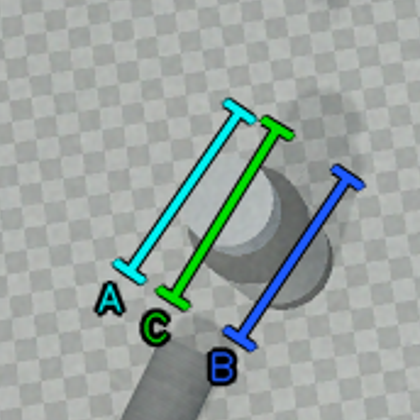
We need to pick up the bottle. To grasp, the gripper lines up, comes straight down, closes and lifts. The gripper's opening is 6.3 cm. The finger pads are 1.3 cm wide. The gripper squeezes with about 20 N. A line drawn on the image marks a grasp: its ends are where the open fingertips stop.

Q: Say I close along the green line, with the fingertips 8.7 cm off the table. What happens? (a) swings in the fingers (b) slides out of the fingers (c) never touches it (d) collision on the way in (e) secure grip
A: e
